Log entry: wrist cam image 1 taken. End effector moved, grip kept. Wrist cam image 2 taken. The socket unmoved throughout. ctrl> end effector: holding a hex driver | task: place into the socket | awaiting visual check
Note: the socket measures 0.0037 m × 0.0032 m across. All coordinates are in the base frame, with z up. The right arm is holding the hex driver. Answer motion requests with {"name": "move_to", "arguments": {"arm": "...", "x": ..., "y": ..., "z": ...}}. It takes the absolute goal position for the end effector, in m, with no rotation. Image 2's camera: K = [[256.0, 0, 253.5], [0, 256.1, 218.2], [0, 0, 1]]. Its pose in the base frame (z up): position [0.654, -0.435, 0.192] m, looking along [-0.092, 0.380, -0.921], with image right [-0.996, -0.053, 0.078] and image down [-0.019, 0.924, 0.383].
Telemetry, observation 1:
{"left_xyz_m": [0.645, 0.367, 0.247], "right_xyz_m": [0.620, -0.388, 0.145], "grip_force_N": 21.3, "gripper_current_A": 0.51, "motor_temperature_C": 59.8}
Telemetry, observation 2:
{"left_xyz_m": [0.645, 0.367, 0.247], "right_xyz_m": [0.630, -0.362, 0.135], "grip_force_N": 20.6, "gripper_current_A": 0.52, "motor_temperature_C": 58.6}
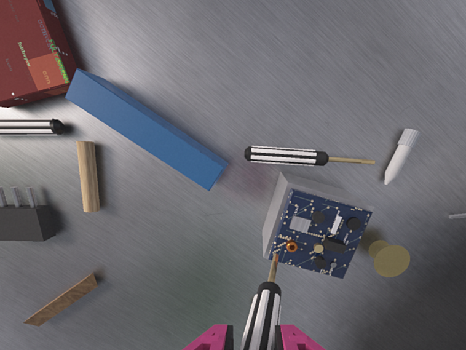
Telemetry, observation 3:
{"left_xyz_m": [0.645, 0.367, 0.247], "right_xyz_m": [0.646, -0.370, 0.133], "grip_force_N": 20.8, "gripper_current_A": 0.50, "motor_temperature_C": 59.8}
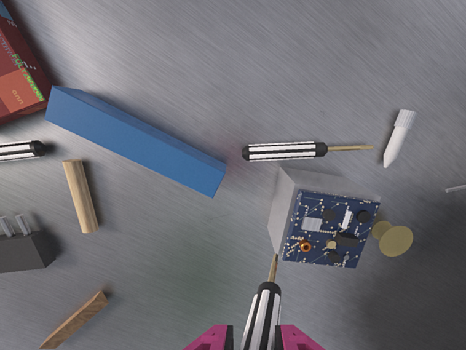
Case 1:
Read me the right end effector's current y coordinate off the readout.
-0.370 m
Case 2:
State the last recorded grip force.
20.8 N
